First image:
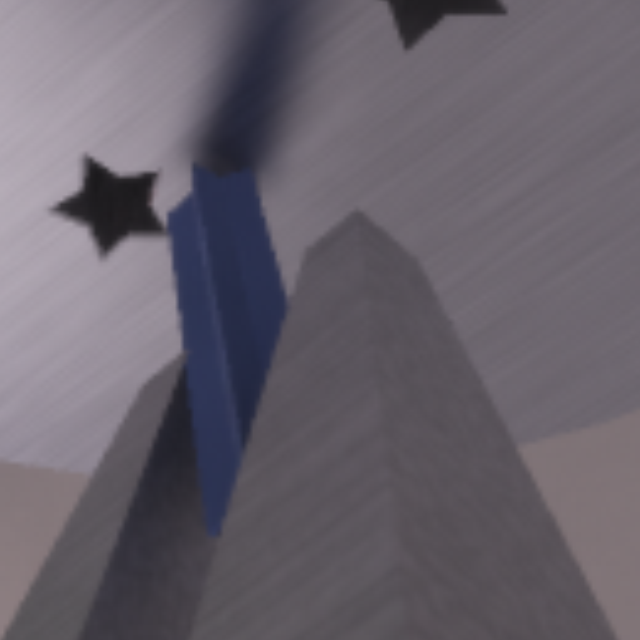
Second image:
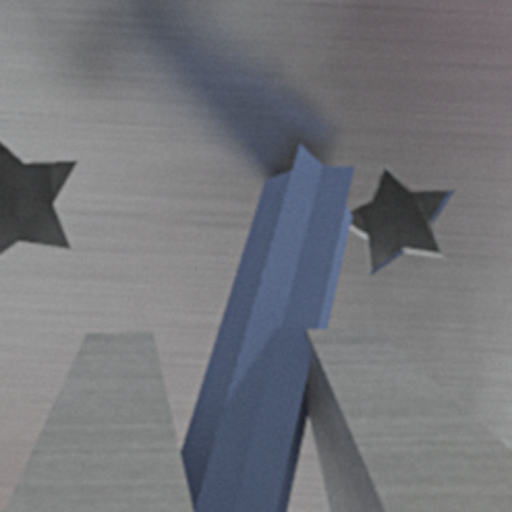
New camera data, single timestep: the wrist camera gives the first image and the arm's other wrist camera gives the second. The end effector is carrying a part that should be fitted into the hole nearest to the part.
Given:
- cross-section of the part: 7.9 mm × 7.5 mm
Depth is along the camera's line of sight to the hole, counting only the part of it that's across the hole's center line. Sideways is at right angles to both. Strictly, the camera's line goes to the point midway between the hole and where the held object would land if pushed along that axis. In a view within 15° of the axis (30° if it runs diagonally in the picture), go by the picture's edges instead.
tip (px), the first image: (216, 203)
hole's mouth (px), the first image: (113, 208)
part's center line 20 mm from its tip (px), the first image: (236, 302)
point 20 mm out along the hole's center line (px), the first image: (77, 365)
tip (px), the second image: (313, 185)
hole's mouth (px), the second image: (397, 221)
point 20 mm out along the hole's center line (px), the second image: (451, 344)
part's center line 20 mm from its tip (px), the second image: (279, 315)
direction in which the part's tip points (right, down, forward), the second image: [0.29, -0.35, 0.89]
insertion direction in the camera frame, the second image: [0.00, -0.30, 0.95]
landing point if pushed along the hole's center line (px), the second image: (309, 174)
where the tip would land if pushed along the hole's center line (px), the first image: (218, 188)
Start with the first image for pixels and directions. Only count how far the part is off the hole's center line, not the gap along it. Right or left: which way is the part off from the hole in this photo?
It's off to the right.
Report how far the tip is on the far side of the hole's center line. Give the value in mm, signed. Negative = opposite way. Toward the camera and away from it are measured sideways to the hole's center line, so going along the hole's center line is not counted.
-4.0
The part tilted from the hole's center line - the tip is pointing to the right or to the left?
left
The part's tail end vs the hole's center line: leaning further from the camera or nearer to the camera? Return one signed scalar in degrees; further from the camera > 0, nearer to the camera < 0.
-16
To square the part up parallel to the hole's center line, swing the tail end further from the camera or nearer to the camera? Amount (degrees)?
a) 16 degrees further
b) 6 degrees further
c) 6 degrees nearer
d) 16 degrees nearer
a
